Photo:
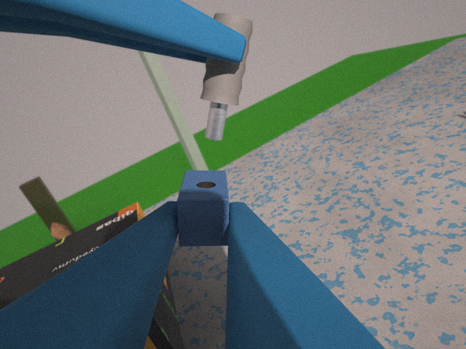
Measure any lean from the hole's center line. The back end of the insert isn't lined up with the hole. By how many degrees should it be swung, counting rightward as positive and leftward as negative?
-9.7°
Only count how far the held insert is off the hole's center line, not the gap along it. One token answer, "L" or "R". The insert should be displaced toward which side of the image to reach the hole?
L
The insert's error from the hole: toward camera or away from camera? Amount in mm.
Away from camera, 2.1 mm.
